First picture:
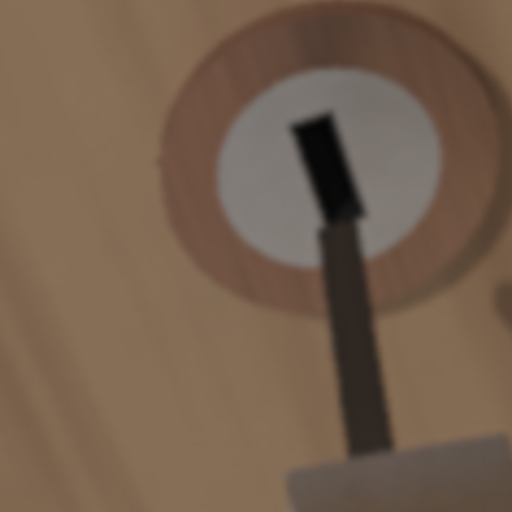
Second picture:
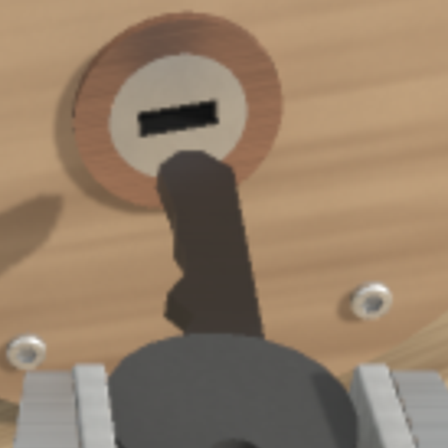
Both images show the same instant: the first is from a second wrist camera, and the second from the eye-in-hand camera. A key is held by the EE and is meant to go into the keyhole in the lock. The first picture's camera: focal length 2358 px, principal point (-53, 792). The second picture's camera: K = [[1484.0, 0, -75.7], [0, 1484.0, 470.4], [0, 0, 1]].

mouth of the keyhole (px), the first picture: (328, 171)
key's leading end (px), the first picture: (338, 247)
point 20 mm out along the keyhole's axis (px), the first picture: (352, 363)
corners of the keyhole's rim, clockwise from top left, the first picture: (287, 124), (332, 108), (368, 216), (325, 231)
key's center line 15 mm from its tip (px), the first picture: (363, 411)
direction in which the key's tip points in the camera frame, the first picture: [0.02, -0.74, 0.67]
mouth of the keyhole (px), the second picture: (177, 118)
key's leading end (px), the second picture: (189, 161)
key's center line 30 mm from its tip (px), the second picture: (216, 354)
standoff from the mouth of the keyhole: 8.5 mm
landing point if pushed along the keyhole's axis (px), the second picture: (178, 118)
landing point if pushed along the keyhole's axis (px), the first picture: (328, 170)
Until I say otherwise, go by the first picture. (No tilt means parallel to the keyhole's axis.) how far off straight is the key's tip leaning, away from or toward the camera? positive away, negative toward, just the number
-3°
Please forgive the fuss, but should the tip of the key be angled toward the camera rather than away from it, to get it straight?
No
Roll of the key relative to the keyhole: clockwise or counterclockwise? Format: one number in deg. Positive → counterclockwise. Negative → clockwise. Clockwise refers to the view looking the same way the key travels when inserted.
-11
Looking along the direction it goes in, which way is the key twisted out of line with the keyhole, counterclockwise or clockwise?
It's twisted 11° clockwise out of line.
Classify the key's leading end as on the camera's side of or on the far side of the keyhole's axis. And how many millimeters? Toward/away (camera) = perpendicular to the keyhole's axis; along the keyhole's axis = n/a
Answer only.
camera's side, 0.1 mm
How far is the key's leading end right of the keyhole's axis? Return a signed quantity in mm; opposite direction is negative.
0.0
